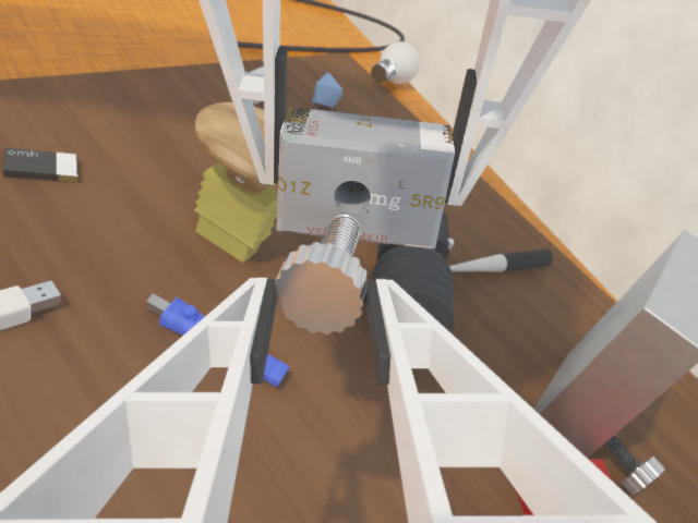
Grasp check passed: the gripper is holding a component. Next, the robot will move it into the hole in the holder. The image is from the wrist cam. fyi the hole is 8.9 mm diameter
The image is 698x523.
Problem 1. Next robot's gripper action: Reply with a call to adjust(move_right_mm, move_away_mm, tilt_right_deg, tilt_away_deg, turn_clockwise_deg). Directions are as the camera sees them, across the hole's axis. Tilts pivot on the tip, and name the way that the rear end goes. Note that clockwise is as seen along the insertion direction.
adjust(0.9, -6.8, 8, 0, 0)
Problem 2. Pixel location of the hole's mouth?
(352, 197)
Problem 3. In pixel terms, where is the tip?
(345, 227)
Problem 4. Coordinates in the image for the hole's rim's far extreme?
(350, 212)
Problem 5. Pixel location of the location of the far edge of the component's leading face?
(343, 240)
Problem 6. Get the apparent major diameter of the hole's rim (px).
37
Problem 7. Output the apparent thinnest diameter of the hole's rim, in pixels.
32
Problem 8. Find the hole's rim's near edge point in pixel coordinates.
(354, 180)
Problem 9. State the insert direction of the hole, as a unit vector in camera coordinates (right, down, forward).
[0.04, -0.58, 0.81]
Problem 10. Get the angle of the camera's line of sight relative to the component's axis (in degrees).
33
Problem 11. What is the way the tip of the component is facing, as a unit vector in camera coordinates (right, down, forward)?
[0.18, -0.56, 0.81]
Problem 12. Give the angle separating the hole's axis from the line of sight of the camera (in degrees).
30
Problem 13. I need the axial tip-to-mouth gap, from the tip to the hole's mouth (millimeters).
3
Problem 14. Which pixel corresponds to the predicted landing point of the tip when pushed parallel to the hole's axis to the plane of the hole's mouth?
(346, 220)
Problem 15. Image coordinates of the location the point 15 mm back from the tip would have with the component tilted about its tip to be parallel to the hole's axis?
(341, 263)
